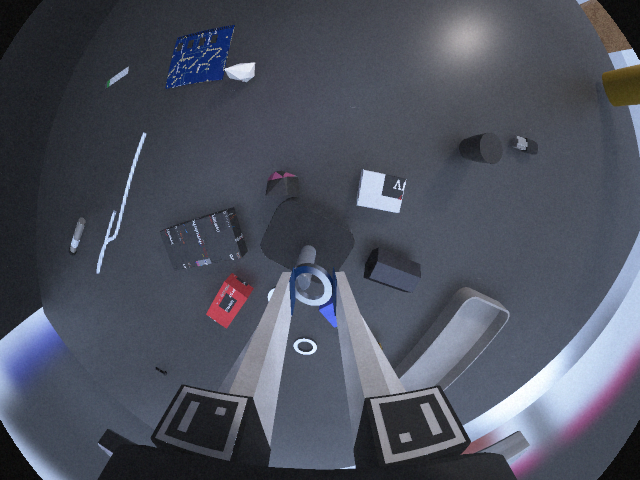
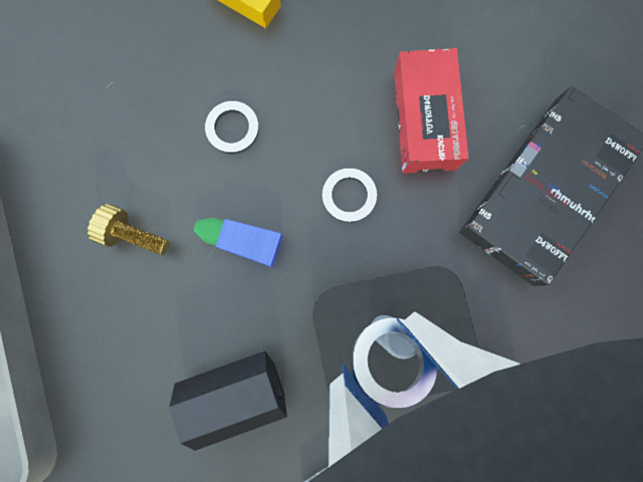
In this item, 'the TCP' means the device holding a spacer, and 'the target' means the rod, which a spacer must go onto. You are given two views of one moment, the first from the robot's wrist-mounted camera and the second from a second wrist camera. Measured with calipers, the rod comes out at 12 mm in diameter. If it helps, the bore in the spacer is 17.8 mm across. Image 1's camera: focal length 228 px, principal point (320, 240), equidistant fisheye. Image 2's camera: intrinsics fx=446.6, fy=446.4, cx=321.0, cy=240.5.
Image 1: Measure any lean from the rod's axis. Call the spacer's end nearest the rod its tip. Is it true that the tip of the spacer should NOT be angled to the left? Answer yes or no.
no

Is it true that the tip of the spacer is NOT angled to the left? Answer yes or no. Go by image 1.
yes

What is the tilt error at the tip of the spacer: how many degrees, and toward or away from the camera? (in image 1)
7.0° toward the camera

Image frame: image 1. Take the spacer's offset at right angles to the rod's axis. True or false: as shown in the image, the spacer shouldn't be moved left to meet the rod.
False

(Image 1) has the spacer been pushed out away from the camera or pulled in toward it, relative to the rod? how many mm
pulled in toward the camera, 3.8 mm
